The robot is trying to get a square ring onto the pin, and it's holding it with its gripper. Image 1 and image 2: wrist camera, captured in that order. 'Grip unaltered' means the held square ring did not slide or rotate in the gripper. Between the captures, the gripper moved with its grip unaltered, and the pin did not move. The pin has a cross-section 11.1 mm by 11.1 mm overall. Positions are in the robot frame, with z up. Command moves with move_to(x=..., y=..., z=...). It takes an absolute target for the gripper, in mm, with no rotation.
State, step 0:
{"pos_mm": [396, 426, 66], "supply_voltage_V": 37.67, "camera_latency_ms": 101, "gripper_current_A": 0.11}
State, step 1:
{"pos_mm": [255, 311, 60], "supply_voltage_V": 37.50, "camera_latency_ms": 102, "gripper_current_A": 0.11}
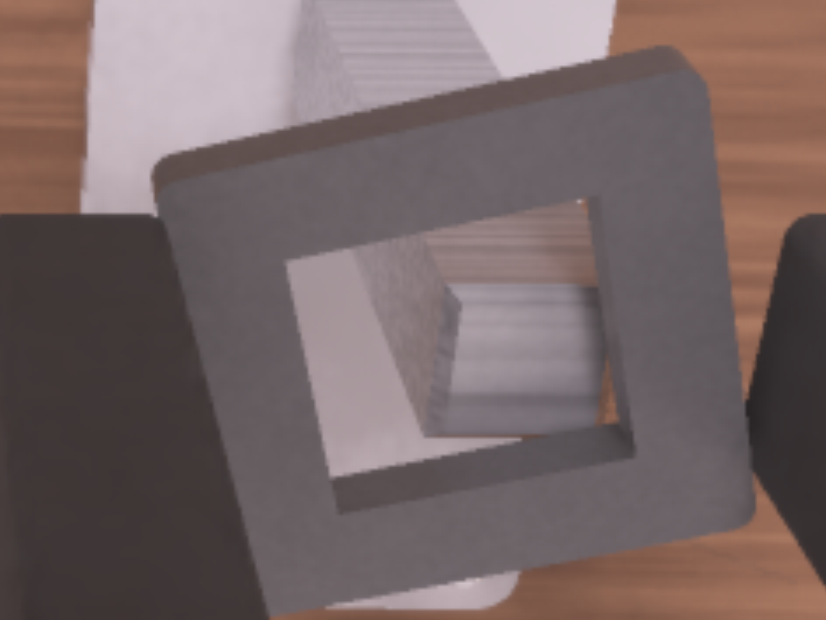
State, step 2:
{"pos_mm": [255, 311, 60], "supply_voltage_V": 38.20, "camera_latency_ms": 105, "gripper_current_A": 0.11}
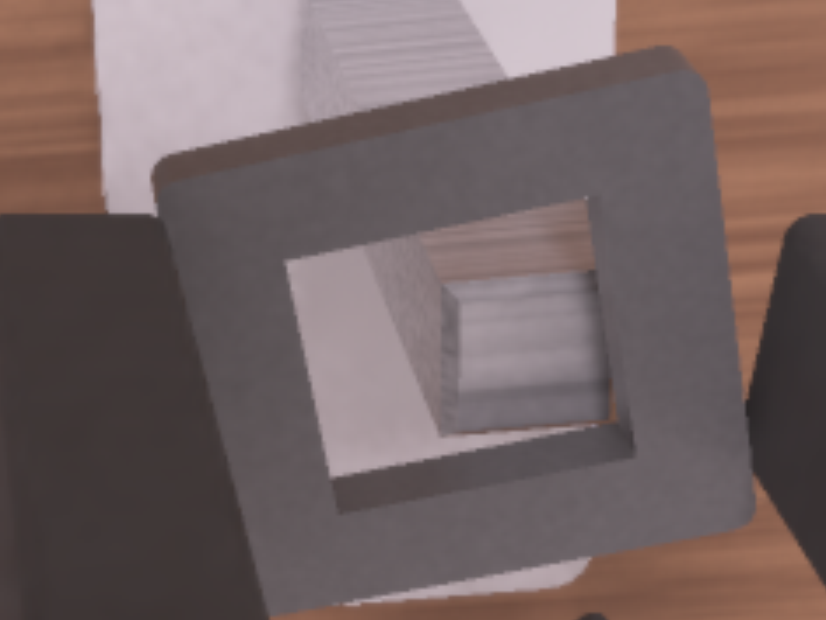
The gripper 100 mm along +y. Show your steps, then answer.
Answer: Now at [255, 311, 60]
Move by [0, 100, 0]
x: 255 + 0 = 255
y: 311 + 100 = 411
z: 60 + 0 = 60
Answer: move_to(x=255, y=411, z=60)
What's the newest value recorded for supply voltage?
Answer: 38.20 V
